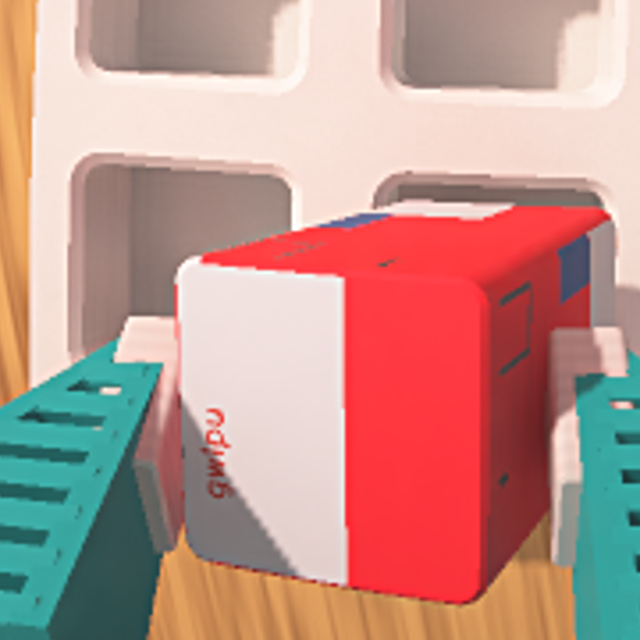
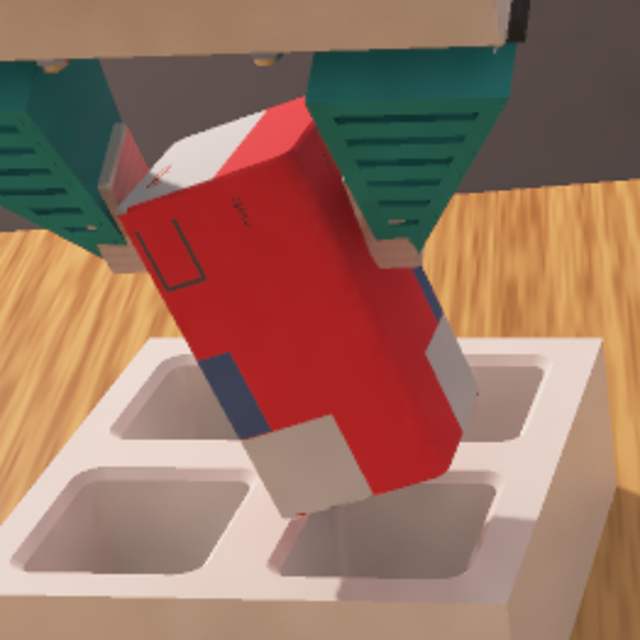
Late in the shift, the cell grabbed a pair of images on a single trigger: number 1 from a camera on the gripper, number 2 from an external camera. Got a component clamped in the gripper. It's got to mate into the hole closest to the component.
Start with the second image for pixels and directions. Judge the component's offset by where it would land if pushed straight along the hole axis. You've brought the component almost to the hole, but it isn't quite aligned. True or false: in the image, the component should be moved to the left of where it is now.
True
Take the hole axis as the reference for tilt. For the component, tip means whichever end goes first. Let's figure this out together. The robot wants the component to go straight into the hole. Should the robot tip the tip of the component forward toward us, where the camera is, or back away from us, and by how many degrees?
Back away from us, 5.7 degrees.
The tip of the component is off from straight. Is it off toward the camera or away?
toward
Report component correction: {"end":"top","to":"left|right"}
{"end":"top","to":"right"}
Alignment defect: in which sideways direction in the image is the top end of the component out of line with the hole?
Left
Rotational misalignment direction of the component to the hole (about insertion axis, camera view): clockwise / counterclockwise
counterclockwise
